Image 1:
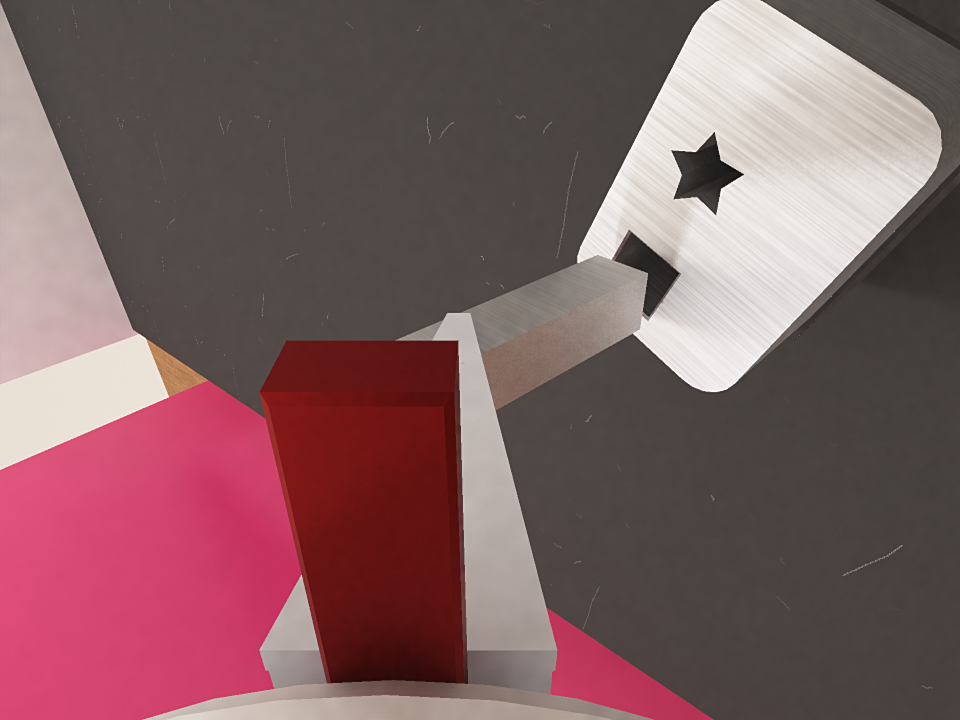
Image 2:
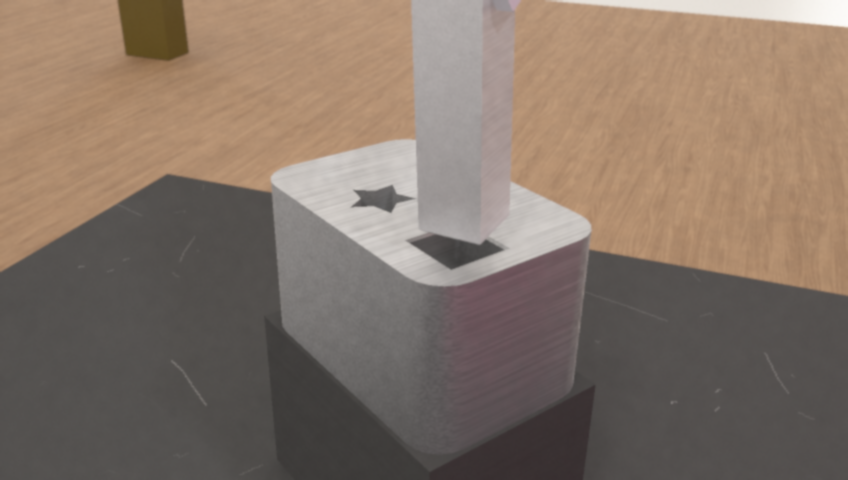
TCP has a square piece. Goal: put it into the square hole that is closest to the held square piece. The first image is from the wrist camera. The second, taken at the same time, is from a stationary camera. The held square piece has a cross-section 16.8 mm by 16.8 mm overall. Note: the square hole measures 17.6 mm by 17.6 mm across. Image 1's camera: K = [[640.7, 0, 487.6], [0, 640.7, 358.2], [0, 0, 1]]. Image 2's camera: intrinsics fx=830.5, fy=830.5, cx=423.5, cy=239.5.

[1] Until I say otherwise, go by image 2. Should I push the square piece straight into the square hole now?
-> No. Swing the square piece's tail end 2.1° right, pivoting on its tip. Roll it 24.0° clockwise, as seen from its tail end. Shift the square piece 2 mm left and 2 mm to the far side. Then guide it straight in.
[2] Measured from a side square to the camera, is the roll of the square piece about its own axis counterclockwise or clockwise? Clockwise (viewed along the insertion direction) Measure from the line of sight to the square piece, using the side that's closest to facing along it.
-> Clockwise
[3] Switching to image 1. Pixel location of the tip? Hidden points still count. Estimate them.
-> [620, 291]
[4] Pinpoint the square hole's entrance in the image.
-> [638, 276]
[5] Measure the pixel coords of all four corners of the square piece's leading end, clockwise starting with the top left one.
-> [600, 256], [647, 274], [639, 325], [595, 306]
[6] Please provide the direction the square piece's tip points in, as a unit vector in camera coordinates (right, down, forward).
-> [0.73, -0.36, 0.58]
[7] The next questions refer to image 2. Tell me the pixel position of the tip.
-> [464, 224]
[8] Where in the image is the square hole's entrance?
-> [456, 244]
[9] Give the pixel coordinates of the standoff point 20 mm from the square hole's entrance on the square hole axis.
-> [459, 171]
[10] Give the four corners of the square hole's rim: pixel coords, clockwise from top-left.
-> [408, 240], [461, 222], [506, 248], [451, 268]
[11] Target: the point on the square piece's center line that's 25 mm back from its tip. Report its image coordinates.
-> [464, 129]
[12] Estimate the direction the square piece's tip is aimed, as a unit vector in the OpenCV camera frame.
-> [0.02, 0.87, 0.48]
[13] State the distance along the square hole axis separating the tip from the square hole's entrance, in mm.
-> 7
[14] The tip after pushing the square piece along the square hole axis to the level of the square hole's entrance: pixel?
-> [463, 248]
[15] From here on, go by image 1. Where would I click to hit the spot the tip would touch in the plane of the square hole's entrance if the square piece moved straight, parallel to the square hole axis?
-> [634, 283]
